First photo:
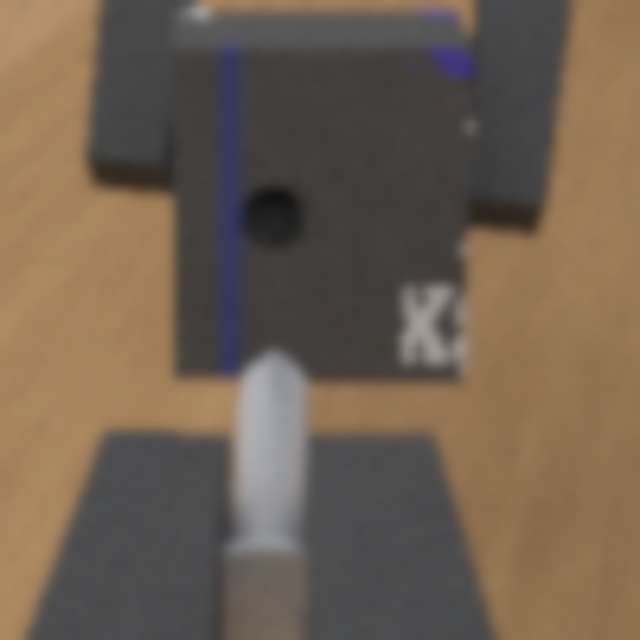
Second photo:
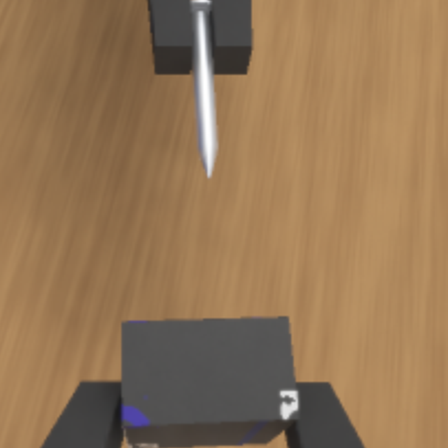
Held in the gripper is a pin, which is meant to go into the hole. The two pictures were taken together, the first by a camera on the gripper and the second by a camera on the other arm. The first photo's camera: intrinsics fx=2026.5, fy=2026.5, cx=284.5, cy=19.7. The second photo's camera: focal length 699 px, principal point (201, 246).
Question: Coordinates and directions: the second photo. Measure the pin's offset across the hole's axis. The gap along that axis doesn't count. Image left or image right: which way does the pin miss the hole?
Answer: Image left

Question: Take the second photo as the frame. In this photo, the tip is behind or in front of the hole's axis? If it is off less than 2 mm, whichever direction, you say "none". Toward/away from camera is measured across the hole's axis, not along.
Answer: none
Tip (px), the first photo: (275, 354)
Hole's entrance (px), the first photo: (273, 217)
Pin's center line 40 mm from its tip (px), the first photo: (265, 591)
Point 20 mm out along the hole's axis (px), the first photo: (270, 284)
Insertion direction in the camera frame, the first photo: [0.01, -0.20, 0.98]
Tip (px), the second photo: (209, 177)
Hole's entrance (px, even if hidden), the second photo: (222, 343)
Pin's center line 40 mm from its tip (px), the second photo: (200, 30)
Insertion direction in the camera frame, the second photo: [0.05, 0.92, -0.38]
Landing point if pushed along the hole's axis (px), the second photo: (219, 343)
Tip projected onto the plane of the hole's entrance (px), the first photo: (280, 218)

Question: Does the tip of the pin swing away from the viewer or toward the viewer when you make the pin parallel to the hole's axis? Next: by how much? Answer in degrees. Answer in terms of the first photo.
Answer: 0 degrees
